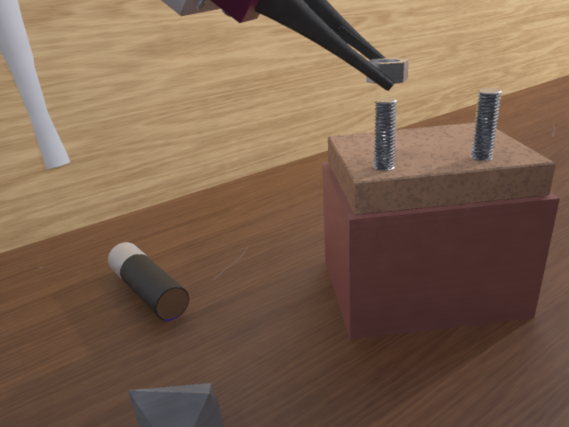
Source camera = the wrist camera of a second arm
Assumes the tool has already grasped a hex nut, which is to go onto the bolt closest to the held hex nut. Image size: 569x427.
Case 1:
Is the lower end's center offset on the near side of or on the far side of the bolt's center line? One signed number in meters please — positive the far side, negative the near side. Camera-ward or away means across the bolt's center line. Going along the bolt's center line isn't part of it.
0.0030
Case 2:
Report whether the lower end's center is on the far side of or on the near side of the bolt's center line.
Far side
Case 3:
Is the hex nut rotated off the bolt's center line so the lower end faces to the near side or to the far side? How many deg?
2.0° to the near side
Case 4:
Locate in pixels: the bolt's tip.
[385, 99]
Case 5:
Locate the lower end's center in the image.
[387, 80]
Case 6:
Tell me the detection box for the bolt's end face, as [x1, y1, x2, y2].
[374, 97, 397, 102]
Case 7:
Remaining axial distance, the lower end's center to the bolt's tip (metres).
0.0075 m
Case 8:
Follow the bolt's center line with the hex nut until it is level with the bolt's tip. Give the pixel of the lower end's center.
[386, 98]
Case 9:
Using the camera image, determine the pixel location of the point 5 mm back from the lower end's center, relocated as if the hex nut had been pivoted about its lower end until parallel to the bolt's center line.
[387, 69]
